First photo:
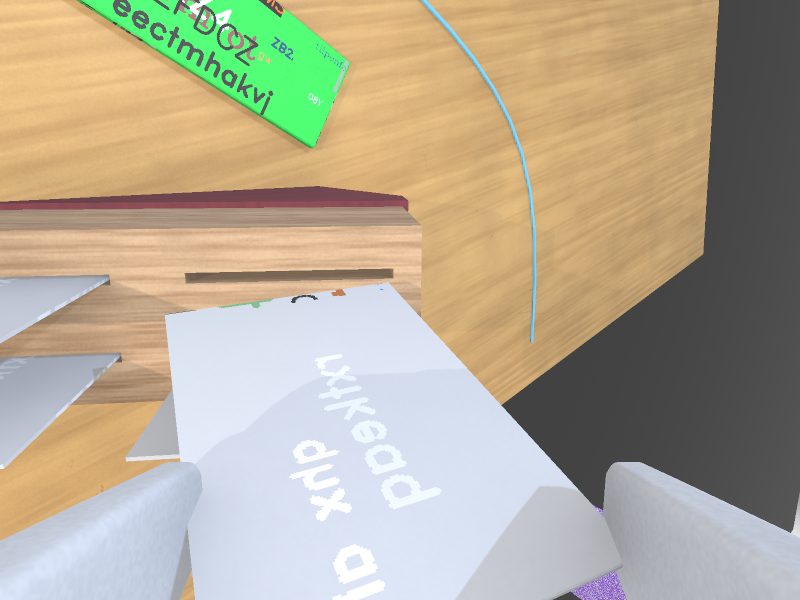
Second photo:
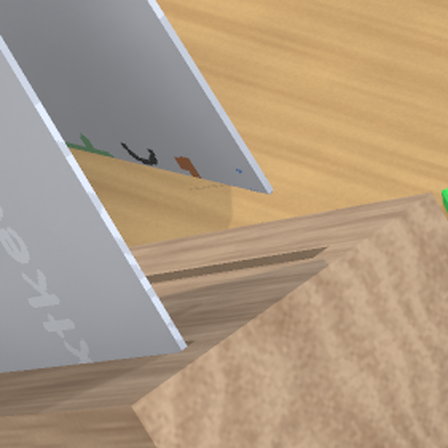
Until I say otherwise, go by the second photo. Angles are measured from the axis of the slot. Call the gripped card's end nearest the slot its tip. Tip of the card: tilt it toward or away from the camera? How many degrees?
Toward, 22°

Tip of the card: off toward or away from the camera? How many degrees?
Away, 22°

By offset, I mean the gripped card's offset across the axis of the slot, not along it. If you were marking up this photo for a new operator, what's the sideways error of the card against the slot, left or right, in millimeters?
Left, 1 mm

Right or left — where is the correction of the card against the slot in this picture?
Right

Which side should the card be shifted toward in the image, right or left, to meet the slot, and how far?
Right, 1 mm

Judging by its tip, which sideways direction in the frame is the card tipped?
Right

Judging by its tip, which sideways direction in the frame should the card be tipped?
Left

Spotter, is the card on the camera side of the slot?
Yes

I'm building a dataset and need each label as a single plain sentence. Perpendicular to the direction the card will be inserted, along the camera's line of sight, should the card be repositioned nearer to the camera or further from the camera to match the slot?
It should be repositioned further from the camera.

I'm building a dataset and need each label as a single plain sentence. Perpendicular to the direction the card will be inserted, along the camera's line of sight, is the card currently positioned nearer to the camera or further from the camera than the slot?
It is positioned nearer to the camera.
